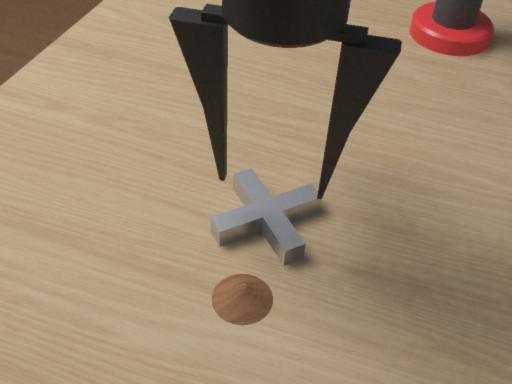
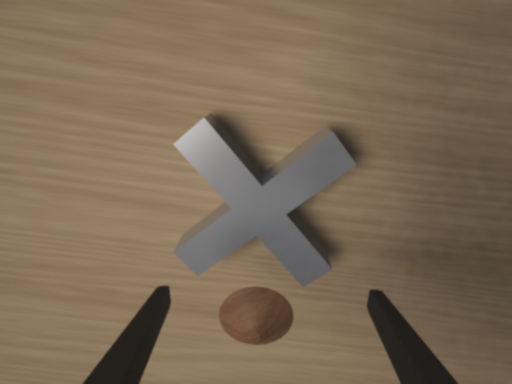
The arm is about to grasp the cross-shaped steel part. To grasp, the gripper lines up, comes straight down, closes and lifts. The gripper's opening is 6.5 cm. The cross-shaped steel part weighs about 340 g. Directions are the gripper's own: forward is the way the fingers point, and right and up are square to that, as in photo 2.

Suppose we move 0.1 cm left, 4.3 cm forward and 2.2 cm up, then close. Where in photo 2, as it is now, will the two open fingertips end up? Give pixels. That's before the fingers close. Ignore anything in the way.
(191, 188) and (340, 190)

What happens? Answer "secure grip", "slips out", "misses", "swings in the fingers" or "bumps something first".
secure grip

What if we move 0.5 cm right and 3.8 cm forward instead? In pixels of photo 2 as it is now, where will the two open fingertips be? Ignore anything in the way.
(207, 236) and (351, 239)

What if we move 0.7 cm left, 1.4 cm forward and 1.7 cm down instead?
(167, 304) and (332, 307)
